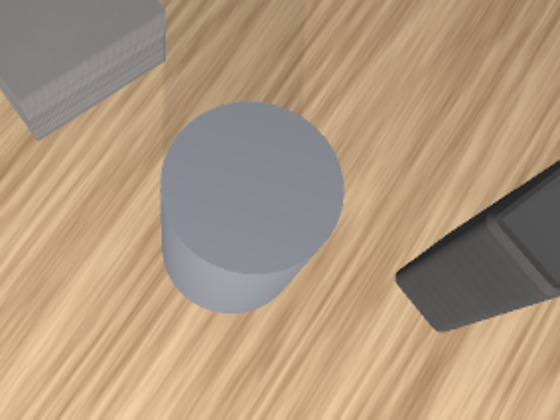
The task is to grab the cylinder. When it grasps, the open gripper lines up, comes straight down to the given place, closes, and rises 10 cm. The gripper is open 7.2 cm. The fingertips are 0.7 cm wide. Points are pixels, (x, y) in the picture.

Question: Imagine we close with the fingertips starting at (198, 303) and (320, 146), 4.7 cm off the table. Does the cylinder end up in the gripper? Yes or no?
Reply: Yes
